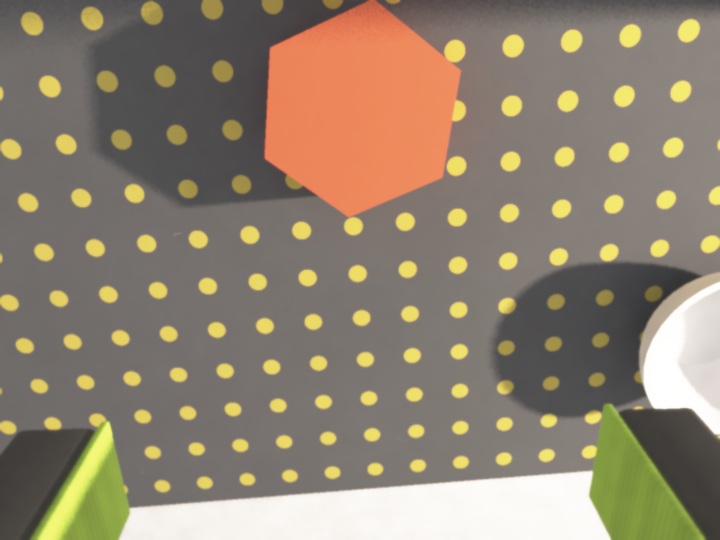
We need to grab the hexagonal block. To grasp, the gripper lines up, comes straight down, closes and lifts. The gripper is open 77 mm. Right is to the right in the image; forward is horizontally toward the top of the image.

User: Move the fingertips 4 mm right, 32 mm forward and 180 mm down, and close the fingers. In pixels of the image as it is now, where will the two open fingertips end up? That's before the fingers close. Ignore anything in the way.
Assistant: [267, 108] and [449, 103]

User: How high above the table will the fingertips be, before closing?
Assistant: 9 mm

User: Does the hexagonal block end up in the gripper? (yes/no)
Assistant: yes
